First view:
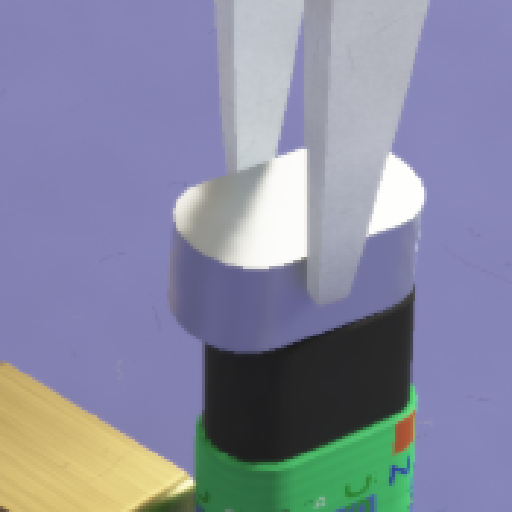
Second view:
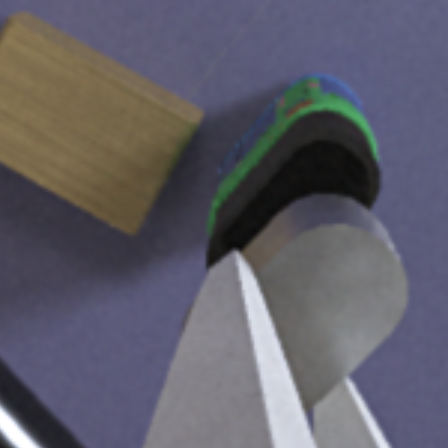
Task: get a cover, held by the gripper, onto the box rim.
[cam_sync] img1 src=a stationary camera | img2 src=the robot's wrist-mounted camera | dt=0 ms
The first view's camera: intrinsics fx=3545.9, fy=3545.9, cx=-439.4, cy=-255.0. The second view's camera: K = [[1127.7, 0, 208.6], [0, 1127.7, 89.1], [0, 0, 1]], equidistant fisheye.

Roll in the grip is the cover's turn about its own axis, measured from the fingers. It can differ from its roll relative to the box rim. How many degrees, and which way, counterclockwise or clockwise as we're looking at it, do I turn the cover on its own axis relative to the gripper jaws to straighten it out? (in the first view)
8 degrees clockwise

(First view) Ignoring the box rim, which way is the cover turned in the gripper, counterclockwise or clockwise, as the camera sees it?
It's turned counterclockwise in the gripper.

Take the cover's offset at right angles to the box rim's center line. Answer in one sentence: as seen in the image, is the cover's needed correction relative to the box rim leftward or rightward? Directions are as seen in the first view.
Its needed correction is rightward.

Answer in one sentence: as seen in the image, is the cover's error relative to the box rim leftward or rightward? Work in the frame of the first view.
Its error is leftward.

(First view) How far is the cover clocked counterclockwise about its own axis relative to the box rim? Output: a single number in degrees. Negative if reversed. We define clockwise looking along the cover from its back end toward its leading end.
-3

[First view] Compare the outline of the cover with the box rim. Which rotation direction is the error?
Clockwise

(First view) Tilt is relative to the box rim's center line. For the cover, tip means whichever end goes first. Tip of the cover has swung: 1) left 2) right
1

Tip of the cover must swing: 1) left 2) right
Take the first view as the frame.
2

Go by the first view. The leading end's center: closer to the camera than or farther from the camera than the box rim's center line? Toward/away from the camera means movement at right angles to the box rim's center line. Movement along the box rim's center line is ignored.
Closer

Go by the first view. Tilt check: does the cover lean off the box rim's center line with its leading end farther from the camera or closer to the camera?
Farther

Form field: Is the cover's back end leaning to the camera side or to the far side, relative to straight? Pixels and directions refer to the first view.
The back end leans 3° to the camera side.
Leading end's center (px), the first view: (290, 289)
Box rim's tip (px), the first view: (310, 303)
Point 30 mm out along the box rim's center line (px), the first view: (315, 151)
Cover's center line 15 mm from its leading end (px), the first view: (297, 215)
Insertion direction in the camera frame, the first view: [0.07, 0.89, 0.45]
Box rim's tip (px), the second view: (292, 220)
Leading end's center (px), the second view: (285, 297)
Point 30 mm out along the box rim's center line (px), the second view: (294, 270)
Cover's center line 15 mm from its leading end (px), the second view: (291, 330)
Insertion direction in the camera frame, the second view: [0.06, -0.14, 0.99]
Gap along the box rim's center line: 10.3 mm
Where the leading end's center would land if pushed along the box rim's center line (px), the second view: (285, 279)
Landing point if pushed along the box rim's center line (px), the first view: (289, 340)

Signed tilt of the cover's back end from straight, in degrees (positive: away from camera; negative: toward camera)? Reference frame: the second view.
+3°

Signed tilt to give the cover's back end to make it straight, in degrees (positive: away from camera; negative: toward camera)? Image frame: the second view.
-3°

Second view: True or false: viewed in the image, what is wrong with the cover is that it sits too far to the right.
False

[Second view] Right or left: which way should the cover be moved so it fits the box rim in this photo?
right
